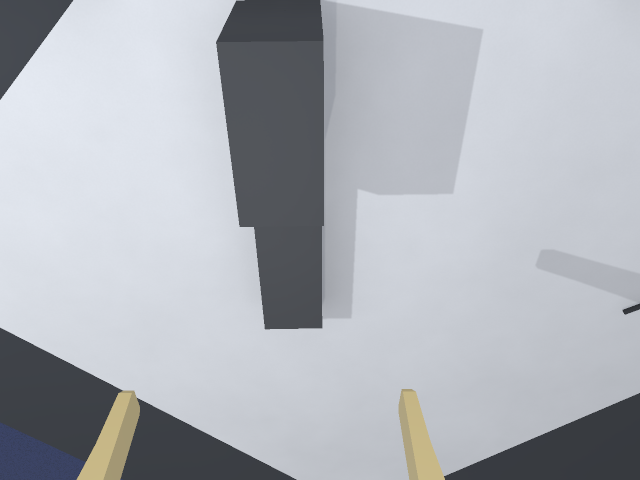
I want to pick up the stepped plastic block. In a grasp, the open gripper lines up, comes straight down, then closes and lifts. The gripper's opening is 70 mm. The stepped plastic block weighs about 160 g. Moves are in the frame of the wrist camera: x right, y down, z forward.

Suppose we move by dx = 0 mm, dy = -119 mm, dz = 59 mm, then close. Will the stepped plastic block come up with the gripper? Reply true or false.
true

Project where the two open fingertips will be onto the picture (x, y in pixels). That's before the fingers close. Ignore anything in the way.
(191, 40) and (374, 42)

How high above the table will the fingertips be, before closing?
11 mm

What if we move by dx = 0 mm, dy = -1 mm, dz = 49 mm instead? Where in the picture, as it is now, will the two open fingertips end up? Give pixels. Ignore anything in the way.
(186, 353) and (378, 352)

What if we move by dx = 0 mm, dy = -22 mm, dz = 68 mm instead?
(199, 290) and (373, 289)
